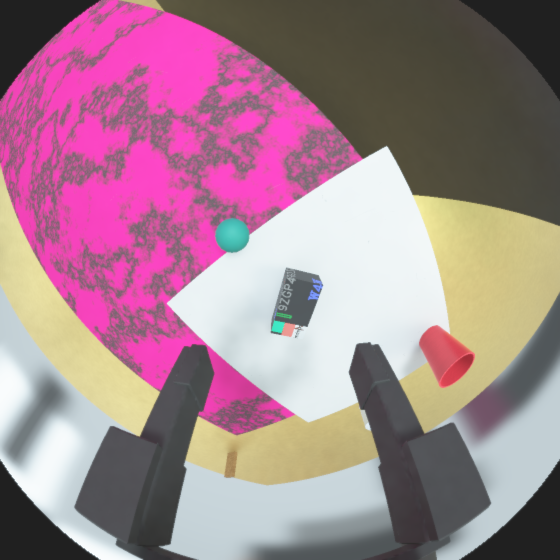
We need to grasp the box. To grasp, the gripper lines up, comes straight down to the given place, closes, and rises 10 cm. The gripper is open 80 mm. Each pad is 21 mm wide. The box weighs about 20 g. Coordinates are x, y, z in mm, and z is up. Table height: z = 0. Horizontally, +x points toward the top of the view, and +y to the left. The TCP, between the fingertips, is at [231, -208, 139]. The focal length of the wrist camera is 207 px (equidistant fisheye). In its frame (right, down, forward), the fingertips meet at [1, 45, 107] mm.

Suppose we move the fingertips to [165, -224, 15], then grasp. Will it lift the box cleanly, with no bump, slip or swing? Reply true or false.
true

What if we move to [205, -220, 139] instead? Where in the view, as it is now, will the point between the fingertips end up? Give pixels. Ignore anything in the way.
[300, 390]

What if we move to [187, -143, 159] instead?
[184, 420]

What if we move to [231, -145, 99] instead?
[195, 320]

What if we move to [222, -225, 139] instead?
[310, 372]
